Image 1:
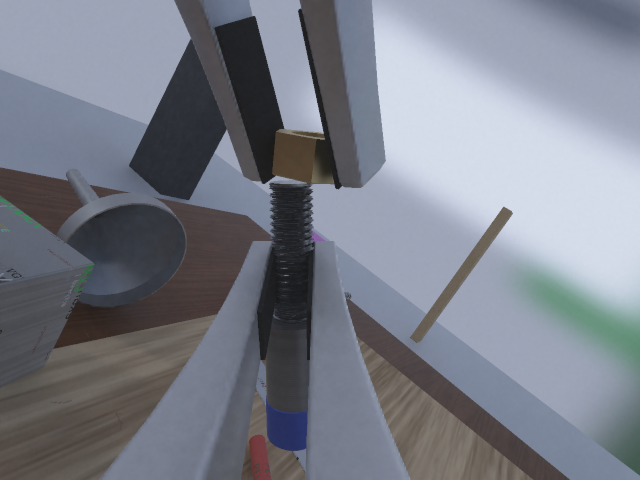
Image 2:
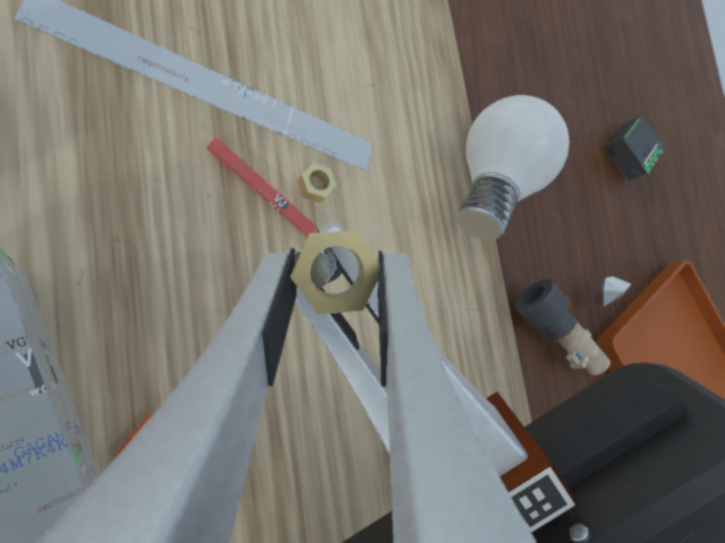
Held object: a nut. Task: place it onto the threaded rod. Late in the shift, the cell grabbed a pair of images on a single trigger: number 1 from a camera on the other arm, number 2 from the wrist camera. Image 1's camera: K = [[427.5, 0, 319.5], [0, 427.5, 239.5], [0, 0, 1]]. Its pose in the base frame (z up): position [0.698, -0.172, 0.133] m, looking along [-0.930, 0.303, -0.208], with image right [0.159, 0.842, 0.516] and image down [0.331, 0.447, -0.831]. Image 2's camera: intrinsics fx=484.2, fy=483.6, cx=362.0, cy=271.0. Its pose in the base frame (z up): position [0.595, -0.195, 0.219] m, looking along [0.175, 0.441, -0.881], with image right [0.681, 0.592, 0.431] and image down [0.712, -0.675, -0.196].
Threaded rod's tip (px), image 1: (291, 182)
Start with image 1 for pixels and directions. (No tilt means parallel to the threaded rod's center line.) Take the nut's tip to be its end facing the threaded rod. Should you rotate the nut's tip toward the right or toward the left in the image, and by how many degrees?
Toward the right, 6.9°
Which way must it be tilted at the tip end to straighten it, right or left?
right
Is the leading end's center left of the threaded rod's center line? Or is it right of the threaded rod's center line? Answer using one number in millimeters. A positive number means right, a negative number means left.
4.5
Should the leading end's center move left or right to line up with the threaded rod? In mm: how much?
Left, 4.5 mm
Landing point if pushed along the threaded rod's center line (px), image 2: (334, 268)
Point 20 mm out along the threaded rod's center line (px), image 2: (296, 279)
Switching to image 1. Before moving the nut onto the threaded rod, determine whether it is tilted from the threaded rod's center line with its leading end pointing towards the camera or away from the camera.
Away
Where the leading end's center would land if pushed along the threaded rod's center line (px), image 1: (312, 183)
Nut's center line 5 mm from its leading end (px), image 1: (315, 152)
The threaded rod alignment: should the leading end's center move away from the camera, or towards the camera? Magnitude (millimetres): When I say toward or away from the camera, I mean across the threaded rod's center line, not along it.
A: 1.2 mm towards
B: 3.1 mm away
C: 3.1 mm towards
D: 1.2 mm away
B
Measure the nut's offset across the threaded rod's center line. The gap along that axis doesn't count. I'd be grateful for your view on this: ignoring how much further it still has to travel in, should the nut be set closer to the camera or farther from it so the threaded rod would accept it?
farther
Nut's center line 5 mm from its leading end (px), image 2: (336, 271)
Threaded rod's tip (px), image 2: (309, 269)
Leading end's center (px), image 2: (333, 269)
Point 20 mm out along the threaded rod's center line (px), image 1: (289, 85)
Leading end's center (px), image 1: (312, 176)
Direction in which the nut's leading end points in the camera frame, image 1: [-0.12, 0.94, 0.31]
